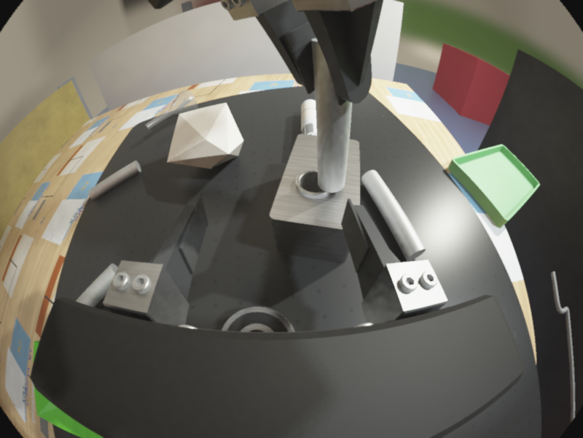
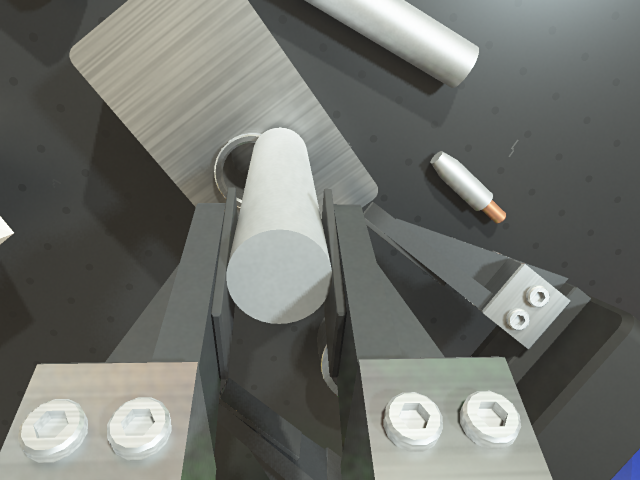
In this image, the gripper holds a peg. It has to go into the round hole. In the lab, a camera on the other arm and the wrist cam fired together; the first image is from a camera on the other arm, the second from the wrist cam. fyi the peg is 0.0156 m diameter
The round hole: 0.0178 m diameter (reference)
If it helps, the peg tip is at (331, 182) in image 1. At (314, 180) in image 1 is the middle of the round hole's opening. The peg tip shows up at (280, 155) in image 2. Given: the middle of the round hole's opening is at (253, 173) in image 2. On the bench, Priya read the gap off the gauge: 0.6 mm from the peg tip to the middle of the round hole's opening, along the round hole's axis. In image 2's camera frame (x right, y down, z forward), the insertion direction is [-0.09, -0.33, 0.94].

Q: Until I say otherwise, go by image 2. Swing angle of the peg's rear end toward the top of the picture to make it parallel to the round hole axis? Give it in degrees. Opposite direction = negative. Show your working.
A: Tip at (280, 155)
50 mm back along its center line: (279, 214)
If it were straight, that would be at (284, 200)
The difference has a component of 14.2 px toward the bottom of the picture
At about 4.9 px/mm, that's 14.2 / 4.9 = 2.9 mm
Its rear end leans asin(2.9 / 50) = 3° that way, so its tip points toward the top of the picture
So: 3
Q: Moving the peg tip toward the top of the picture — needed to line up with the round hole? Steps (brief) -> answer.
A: Tip at (280, 155), round hole at (253, 173)
Gap along the axis ≈ 0.6 mm
Pushed straight in, it lands at (280, 154)
Its miss has a component of 18.6 px toward the top of the picture
Scale that way ≈ 3.43 px/mm
Offset = 18.6 / 3.43 = 5.4 mm
So: no
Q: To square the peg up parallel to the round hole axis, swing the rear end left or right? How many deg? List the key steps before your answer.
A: Tip at (280, 155)
50 mm back along its center line: (279, 214)
If it were straight, that would be at (284, 200)
The difference has a component of 4.8 px left
At about 5.09 px/mm, that's 4.8 / 5.09 = 0.9 mm
Its rear end leans asin(0.9 / 50) = 1° that way, so its tip points right
So: right, 1 degree
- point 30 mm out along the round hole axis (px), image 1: (316, 137)
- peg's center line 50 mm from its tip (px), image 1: (333, 102)
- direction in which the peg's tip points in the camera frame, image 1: [0.10, 0.57, 0.82]
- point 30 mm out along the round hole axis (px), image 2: (249, 200)
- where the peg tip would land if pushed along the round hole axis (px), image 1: (331, 183)
